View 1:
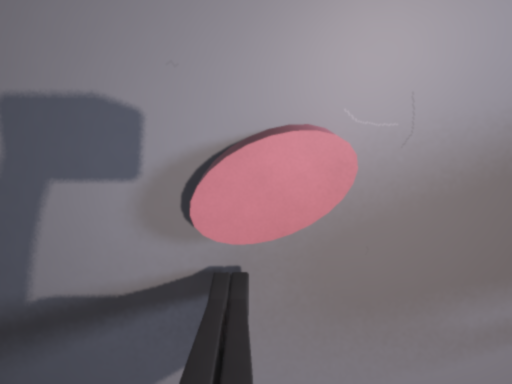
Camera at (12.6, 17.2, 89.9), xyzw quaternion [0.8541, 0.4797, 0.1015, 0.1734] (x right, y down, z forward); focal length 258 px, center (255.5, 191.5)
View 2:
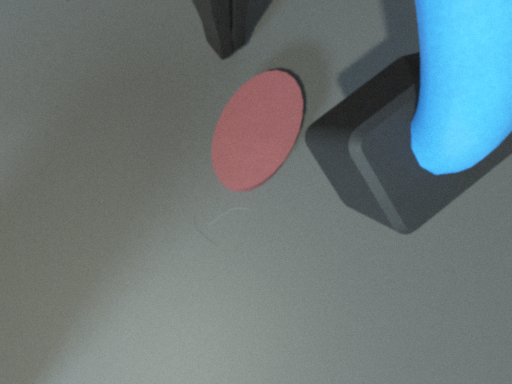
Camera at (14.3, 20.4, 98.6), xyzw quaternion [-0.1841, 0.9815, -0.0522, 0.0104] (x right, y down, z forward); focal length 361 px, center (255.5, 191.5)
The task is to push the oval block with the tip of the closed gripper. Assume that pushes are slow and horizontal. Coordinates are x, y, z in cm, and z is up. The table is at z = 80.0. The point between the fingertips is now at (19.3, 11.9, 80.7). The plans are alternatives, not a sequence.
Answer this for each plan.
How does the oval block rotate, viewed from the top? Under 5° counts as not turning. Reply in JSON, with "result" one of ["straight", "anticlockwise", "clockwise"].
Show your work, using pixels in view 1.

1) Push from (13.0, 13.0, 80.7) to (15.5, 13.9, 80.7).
Center of mass: (269, 185)
Path: (161, 155) to (220, 198)
Looking along the push, its line passes 1.6 cm right of the center of mass.
Pushing on the right turns it counterclockwise.
Answer: {"result": "anticlockwise"}

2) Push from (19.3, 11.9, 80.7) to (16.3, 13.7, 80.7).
Center of mass: (269, 185)
Path: (231, 284) to (227, 216)
Looking along the push, its line passes 1.7 cm left of the center of mass.
Pushing on the left turns it clockwise.
Answer: {"result": "clockwise"}

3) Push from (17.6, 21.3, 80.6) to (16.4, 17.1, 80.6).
Center of mass: (269, 185)
Path: (423, 143) to (305, 175)
The line of the push goes through the center of mass.
That leaves almost no lever to turn it.
Answer: {"result": "straight"}

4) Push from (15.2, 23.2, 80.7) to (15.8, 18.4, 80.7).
Center of mass: (269, 185)
Path: (459, 50) to (329, 143)
The line of the push goes through the center of mass.
That leaves almost no lever to turn it.
Answer: {"result": "straight"}

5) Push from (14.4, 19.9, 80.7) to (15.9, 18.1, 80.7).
Center of mass: (269, 185)
Path: (355, 85) to (324, 150)
Looking along the push, its line passes 1.3 cm left of the center of mass.
Pushing on the left turns it clockwise.
Answer: {"result": "clockwise"}

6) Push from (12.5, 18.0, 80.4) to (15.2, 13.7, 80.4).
Center of mass: (269, 185)
Path: (274, 63) to (212, 190)
Looking along the push, its line passes 1.9 cm right of the center of mass.
Pushing on the right turns it counterclockwise.
Answer: {"result": "anticlockwise"}
